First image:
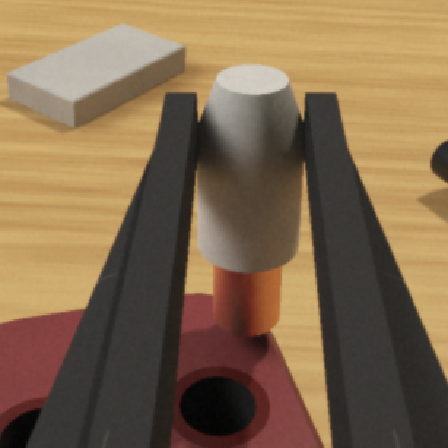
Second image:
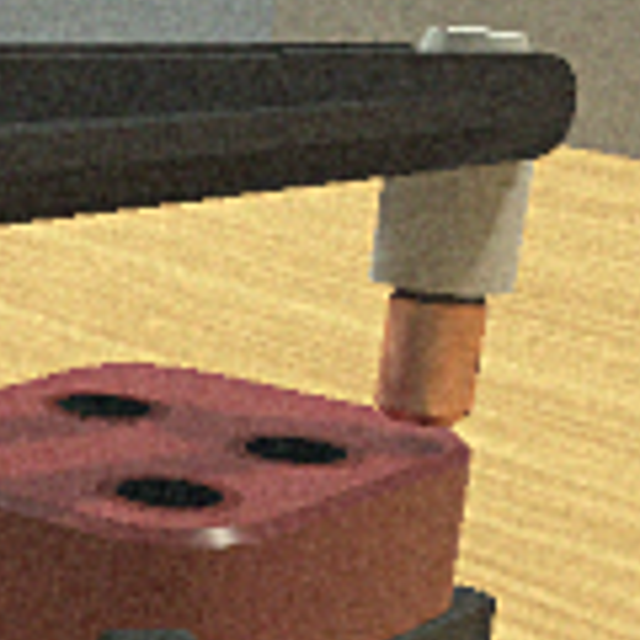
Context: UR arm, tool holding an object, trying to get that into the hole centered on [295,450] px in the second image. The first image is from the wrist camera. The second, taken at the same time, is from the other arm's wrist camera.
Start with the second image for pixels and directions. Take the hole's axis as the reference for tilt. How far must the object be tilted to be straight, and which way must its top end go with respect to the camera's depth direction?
4 degrees, top end toward the camera

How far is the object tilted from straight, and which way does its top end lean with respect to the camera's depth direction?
4 degrees, top end away from the camera

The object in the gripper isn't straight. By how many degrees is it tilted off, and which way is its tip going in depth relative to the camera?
4°, tip toward the camera

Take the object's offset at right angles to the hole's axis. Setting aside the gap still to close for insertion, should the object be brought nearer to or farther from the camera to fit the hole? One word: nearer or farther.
nearer

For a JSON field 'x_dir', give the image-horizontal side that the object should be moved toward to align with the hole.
left

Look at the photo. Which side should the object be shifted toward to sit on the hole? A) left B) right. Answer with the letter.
A
